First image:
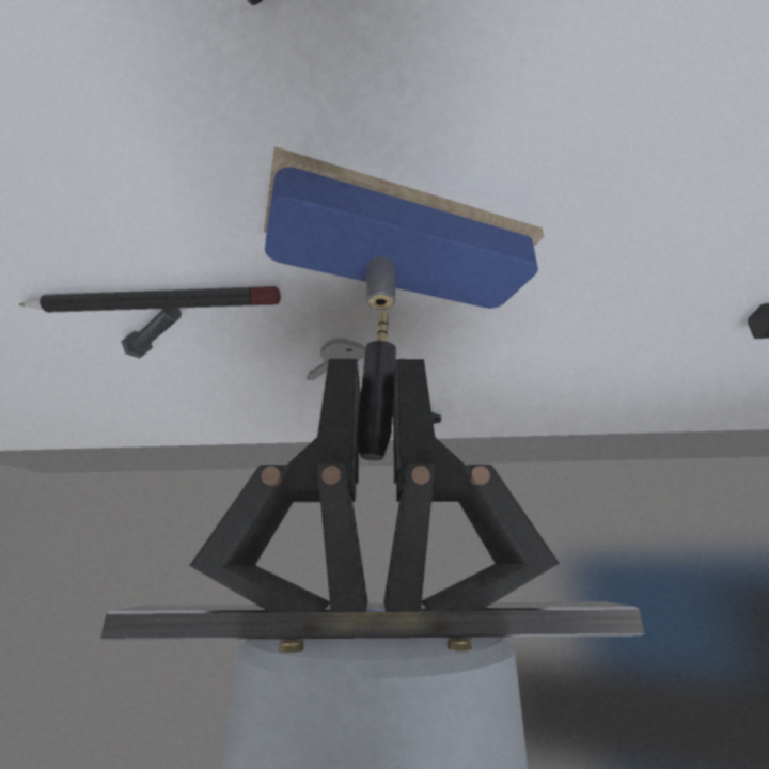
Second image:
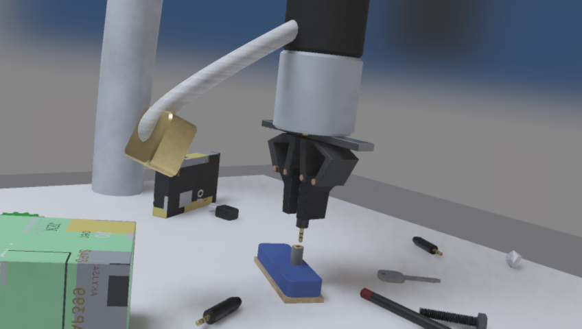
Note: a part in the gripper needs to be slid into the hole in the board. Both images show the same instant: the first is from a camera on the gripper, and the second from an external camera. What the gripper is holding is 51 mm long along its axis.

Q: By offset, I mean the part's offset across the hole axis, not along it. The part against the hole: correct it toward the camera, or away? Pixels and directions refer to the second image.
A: toward the camera

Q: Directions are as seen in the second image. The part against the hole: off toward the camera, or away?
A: away

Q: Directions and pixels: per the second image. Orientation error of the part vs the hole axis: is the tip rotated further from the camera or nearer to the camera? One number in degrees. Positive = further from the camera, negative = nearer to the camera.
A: 6

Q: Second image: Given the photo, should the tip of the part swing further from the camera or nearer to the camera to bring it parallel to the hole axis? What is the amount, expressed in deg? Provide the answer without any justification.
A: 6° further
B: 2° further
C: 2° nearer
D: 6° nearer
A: D
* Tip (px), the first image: [384, 314]
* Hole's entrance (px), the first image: [380, 302]
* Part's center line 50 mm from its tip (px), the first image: [372, 454]
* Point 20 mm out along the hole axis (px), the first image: [381, 354]
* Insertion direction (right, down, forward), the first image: [-0.01, -0.92, 0.40]
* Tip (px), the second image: [300, 242]
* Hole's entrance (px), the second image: [297, 246]
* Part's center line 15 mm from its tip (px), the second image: [302, 225]
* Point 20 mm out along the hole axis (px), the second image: [300, 223]
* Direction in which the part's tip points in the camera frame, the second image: [-0.10, 0.96, 0.26]
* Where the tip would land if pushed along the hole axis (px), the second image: [299, 245]
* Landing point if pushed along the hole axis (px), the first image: [384, 306]
